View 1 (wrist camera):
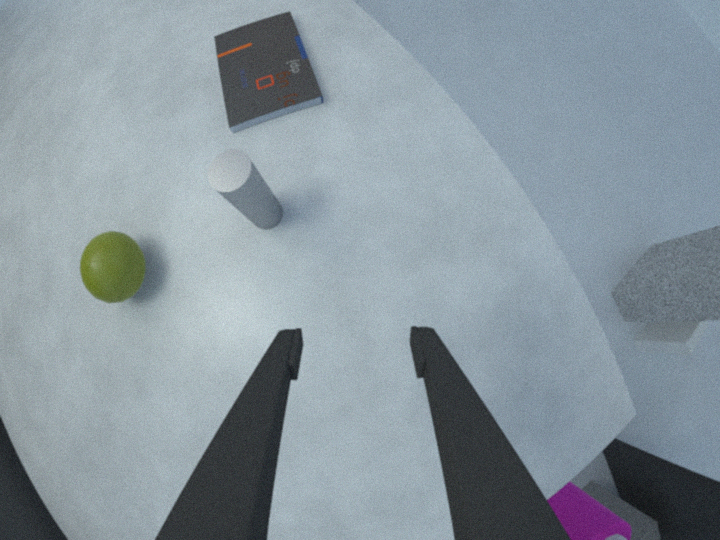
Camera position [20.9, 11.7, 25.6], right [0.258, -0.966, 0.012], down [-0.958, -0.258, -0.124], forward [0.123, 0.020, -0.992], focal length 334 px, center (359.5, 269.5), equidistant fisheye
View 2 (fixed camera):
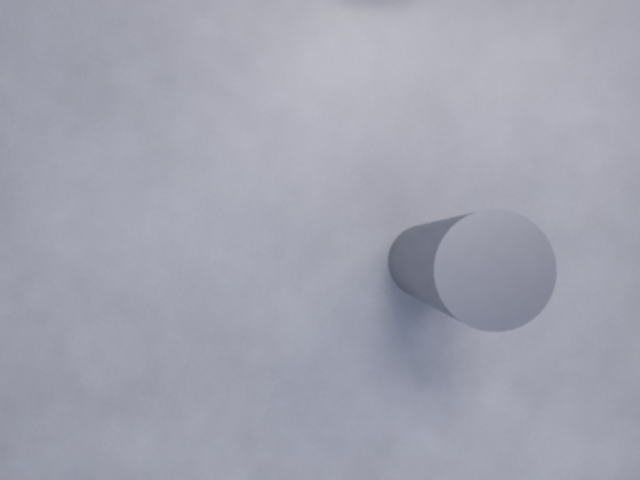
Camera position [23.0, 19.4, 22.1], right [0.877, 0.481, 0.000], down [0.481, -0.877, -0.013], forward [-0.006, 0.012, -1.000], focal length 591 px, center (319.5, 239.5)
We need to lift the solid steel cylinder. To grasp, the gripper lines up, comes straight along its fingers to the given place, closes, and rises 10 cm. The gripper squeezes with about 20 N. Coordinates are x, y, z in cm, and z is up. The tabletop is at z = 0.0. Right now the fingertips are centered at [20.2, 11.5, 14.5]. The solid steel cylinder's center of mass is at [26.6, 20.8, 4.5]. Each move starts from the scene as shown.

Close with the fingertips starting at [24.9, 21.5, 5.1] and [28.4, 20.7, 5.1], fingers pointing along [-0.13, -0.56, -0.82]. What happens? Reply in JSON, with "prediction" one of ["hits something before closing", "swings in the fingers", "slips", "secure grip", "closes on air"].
{"prediction": "secure grip"}

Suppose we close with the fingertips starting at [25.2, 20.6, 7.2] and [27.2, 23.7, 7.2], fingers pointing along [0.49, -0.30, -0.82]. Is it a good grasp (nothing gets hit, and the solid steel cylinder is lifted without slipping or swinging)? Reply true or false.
false

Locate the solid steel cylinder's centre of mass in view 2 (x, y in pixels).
[450, 264]

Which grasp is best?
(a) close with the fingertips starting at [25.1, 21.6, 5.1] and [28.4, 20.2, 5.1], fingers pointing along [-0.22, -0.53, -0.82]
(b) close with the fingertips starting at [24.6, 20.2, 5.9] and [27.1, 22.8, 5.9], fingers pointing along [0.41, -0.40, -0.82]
(a)

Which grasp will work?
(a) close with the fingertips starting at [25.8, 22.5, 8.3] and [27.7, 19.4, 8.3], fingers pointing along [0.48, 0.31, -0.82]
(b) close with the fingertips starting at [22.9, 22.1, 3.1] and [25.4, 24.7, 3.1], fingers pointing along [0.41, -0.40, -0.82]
(a)

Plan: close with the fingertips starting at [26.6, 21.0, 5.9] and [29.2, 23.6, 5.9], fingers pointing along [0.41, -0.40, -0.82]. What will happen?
A finger hits the solid steel cylinder on the way in.

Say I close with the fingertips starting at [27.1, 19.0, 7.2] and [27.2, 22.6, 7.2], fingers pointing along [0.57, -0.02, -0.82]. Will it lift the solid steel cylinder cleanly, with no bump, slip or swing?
Yes.

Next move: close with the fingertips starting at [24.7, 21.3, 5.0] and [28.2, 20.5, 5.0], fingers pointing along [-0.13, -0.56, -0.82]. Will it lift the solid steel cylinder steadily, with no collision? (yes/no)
yes

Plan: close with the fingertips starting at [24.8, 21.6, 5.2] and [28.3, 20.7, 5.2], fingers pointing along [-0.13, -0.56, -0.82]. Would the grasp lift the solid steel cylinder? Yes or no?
Yes
